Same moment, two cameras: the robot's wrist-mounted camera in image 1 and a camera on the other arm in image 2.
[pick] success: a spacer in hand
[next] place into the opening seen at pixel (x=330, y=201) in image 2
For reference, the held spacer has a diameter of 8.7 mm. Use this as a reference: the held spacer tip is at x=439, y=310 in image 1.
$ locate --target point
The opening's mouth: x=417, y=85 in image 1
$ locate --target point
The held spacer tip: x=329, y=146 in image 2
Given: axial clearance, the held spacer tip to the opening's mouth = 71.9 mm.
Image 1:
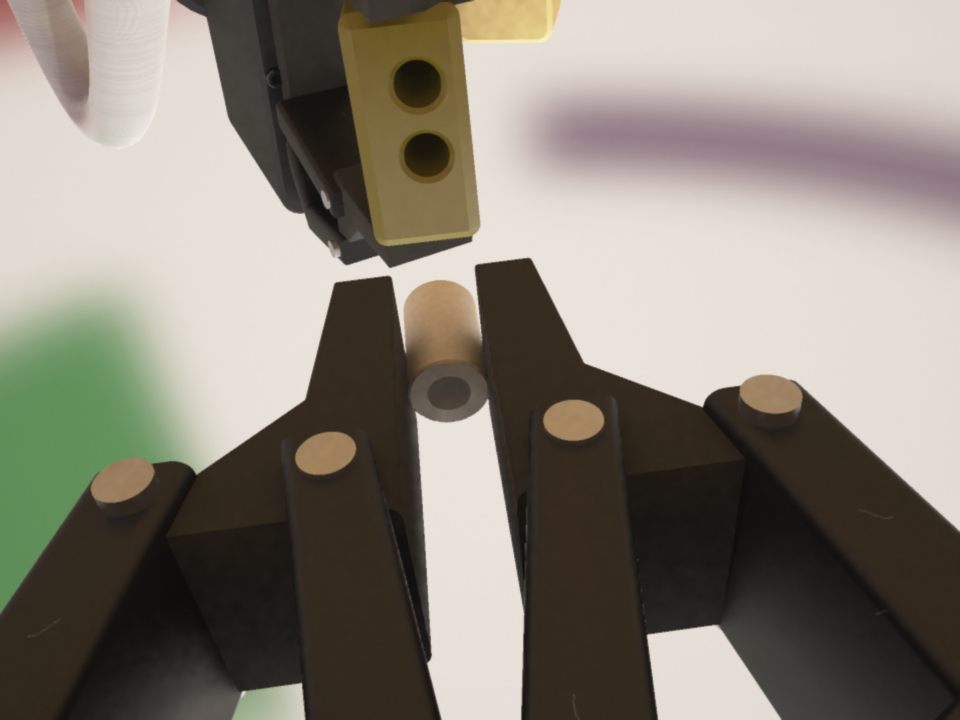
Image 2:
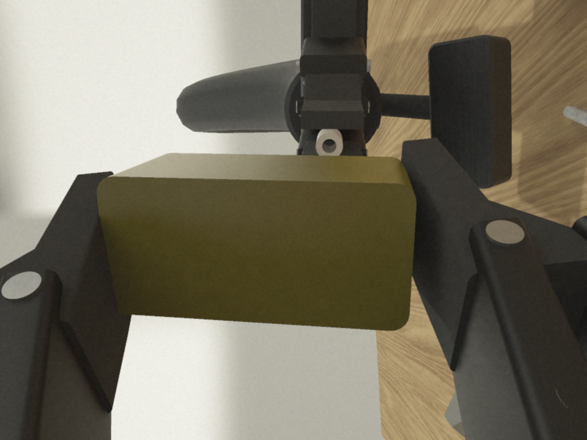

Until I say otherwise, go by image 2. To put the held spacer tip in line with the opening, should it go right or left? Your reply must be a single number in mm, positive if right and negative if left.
5.7
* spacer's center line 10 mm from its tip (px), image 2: x=329, y=141
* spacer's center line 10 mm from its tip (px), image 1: x=445, y=361
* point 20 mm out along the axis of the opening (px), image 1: x=419, y=121
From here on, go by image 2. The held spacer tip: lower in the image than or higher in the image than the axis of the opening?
higher
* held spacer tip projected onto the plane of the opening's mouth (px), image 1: x=426, y=115
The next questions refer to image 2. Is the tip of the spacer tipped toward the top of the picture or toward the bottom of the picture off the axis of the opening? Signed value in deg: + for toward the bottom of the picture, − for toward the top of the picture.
1
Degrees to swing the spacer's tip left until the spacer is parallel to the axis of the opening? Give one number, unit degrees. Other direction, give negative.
4
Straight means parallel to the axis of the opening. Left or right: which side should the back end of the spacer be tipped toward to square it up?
Right
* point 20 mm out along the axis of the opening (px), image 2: x=337, y=180
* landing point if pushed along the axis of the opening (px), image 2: x=300, y=196
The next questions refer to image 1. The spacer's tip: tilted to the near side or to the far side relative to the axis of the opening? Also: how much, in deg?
4° to the near side
